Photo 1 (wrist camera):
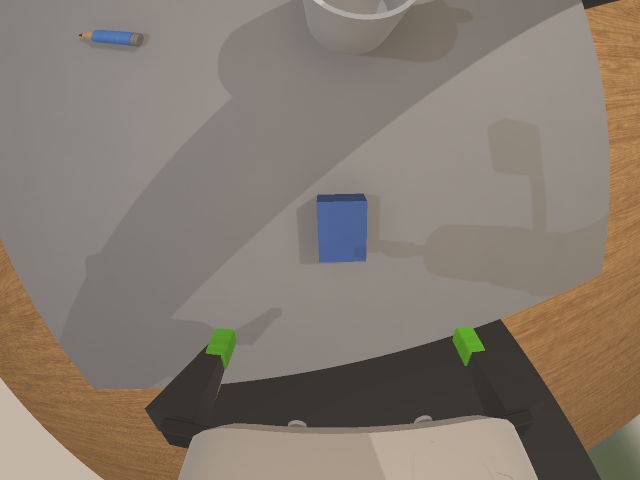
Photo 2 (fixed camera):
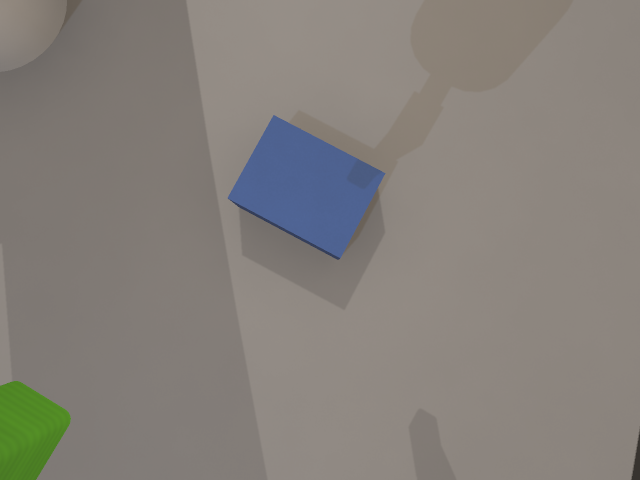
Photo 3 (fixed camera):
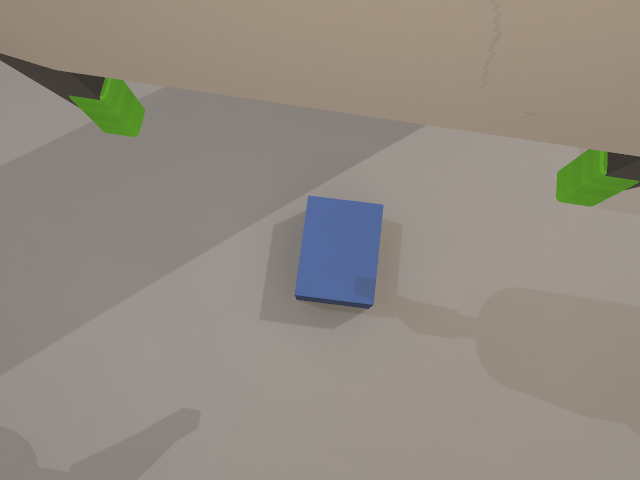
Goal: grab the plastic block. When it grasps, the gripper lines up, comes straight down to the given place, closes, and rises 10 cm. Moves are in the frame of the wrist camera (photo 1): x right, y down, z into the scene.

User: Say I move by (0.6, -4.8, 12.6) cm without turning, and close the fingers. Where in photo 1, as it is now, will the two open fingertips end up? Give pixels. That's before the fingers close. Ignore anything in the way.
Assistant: (281, 234) and (399, 235)

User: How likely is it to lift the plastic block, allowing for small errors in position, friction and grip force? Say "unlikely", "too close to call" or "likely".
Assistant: likely
